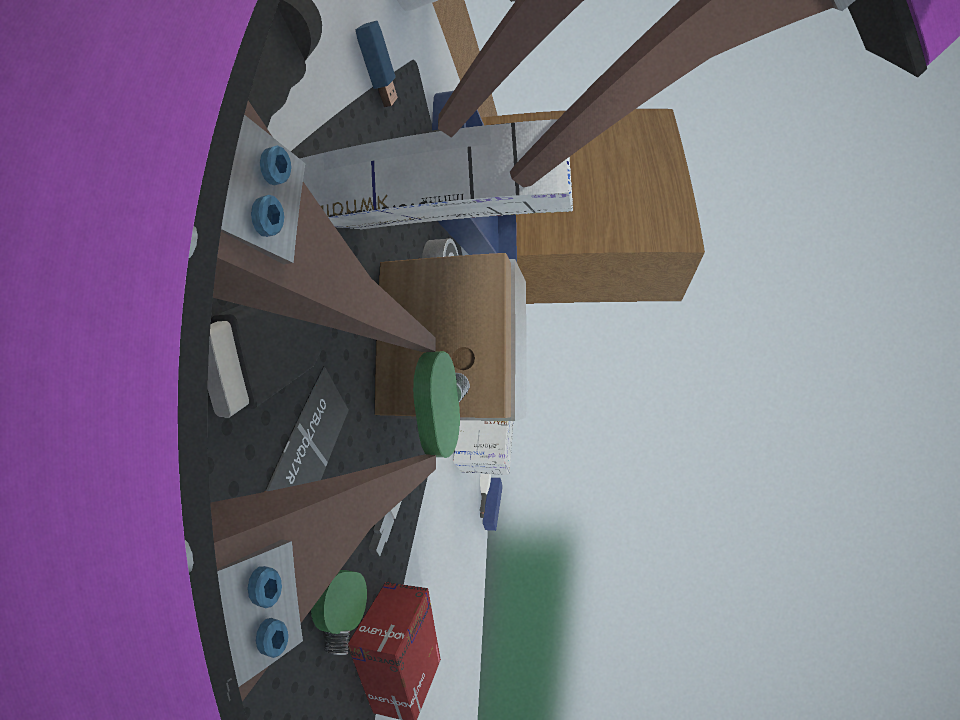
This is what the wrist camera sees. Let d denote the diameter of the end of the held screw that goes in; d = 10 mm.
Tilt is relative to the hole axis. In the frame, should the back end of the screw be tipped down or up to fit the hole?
up
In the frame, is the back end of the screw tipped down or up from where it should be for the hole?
down
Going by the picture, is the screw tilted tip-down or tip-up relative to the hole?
tip-up
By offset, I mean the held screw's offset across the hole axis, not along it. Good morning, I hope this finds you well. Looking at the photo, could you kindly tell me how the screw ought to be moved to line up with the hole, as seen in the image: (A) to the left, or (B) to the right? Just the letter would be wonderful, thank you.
A
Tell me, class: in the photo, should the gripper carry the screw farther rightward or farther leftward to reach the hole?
It should carry it farther leftward.
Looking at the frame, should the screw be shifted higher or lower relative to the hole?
Higher
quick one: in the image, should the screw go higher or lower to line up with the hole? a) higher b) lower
a
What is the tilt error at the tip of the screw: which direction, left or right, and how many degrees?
Right, 2°
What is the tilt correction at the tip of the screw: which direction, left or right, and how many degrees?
Left, 2°
